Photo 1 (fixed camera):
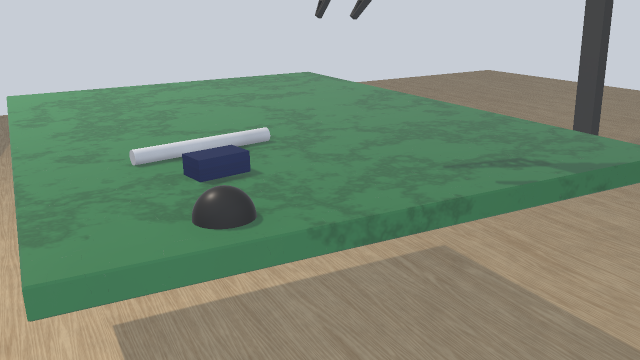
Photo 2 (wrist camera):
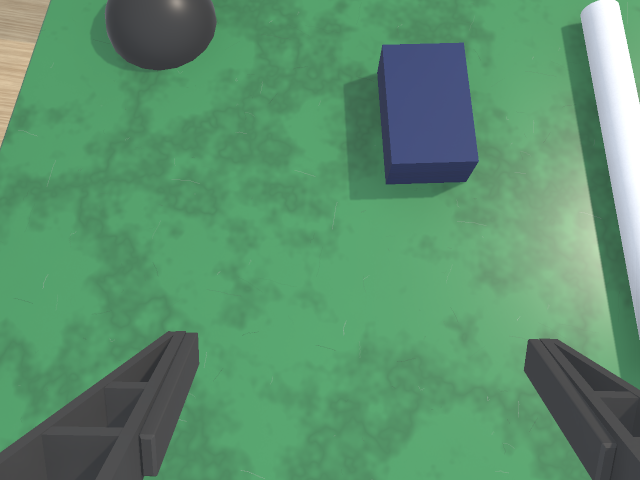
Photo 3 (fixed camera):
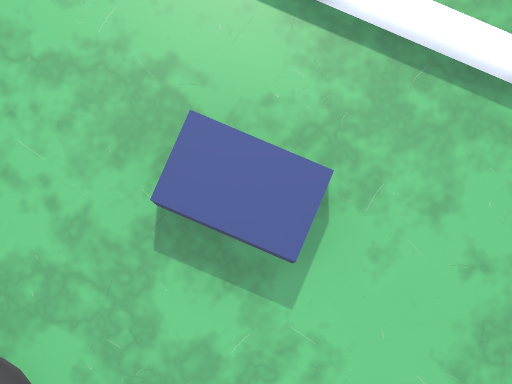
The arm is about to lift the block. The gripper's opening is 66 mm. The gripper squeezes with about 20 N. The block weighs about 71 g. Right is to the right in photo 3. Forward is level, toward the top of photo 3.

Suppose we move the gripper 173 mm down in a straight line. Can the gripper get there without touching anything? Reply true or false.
true
